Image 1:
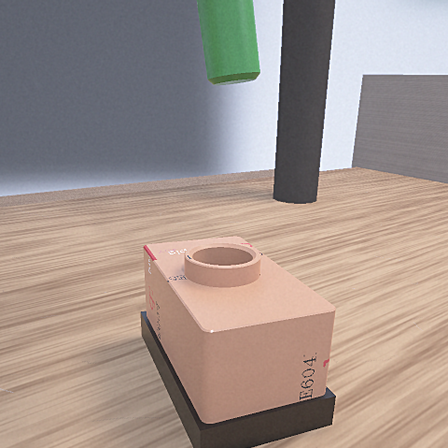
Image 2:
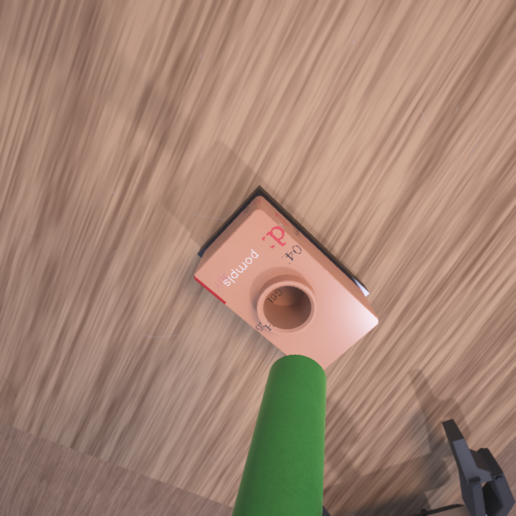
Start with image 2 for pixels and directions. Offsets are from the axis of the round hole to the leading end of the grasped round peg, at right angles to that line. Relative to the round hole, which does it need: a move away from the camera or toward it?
away

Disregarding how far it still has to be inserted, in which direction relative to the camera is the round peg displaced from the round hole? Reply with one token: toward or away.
toward

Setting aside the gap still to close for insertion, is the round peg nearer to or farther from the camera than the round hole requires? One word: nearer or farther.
nearer

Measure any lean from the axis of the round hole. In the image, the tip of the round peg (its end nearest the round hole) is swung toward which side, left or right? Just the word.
right

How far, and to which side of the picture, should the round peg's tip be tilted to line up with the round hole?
10° to the left

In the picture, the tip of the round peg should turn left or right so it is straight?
left
